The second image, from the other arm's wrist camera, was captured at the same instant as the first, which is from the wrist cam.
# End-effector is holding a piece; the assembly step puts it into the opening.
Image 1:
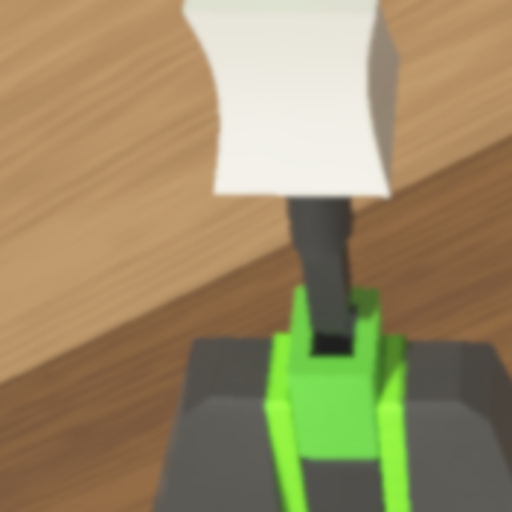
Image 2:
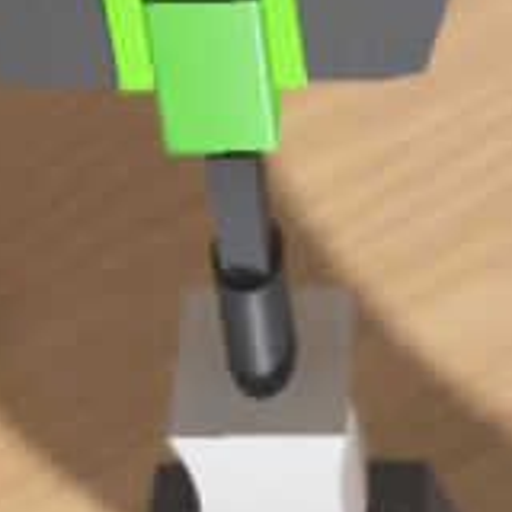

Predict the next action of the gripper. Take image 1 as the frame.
It's lined up and straight, so guide it straight in.
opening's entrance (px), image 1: x=333, y=330
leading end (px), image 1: x=331, y=309
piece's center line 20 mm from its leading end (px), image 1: x=314, y=159
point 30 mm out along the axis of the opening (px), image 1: x=307, y=101
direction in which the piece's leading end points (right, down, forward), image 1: [0.02, 0.73, 0.68]
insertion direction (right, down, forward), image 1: [0.02, 0.73, 0.68]
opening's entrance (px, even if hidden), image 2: x=226, y=101
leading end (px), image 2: x=231, y=133
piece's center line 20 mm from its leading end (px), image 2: x=258, y=322
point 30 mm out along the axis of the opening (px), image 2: x=266, y=381
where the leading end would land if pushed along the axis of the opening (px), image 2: x=226, y=101
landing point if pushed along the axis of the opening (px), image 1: x=333, y=330
